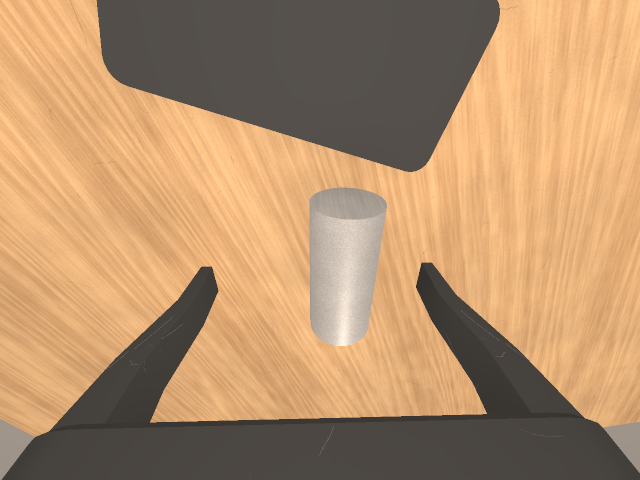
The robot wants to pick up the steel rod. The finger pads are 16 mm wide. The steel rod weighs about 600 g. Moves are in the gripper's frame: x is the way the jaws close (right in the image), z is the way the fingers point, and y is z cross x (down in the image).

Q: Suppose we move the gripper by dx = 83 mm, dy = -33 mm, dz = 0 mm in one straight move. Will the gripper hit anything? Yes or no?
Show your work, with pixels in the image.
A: Path of the gripper's tip: (317, 277) to (505, 216)
Height above the table: 27 mm to 27 mm
After 53 mm, a finger hits the steel rod at (315, 257).
Answer: Yes
